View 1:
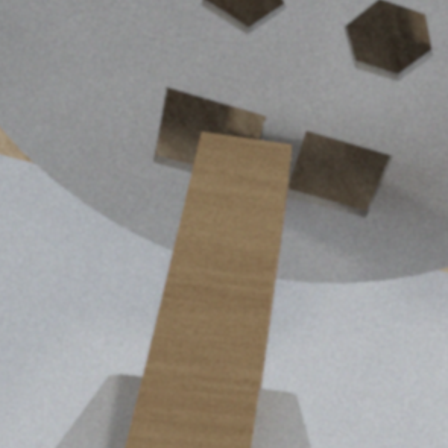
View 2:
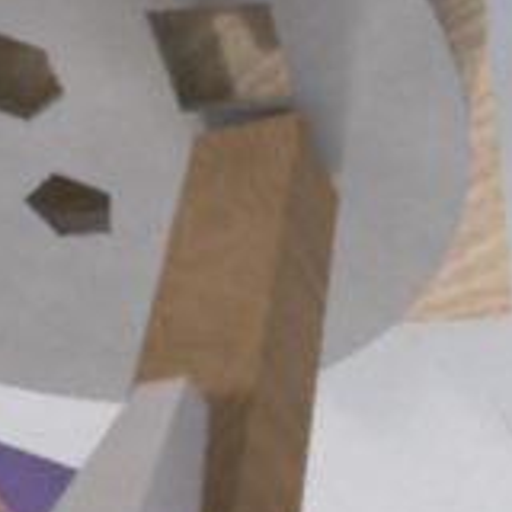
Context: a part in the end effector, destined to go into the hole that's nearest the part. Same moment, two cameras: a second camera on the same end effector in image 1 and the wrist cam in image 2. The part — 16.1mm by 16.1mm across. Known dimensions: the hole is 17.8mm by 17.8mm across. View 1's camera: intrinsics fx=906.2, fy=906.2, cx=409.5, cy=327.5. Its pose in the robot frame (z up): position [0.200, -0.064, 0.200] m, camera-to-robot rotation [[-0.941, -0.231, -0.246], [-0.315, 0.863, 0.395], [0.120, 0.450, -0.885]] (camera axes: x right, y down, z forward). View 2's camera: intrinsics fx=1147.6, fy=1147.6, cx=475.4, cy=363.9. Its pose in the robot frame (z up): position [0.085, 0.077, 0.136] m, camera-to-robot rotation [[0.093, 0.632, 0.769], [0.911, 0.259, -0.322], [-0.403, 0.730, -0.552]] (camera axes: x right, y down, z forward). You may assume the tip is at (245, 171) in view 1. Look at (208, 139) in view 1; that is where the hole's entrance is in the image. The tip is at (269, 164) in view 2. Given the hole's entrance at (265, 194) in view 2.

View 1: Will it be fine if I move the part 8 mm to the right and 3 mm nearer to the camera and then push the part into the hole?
Not yet. That move goes the wrong way. Roll the part 10° clockwise, as seen from its back end. Shift the part 8 mm to the left and 3 mm nearer to the camera. Then slide it straight in.
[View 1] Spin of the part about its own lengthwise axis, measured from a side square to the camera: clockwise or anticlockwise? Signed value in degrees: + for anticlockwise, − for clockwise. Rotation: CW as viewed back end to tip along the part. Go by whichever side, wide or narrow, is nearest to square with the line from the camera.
+6
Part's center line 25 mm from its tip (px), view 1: (227, 267)
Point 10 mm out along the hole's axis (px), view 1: (199, 175)
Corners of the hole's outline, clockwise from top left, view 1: (166, 86), (266, 116), (246, 187), (153, 162)
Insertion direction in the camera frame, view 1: [0.02, -0.76, 0.65]
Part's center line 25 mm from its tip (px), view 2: (247, 286)
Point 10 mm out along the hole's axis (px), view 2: (257, 240)
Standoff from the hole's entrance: 2 mm
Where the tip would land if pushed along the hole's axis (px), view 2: (271, 153)
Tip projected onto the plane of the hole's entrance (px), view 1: (247, 162)
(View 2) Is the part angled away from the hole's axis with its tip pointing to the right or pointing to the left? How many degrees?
0°
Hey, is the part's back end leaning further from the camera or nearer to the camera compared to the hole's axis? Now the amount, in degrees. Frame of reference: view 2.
1° nearer
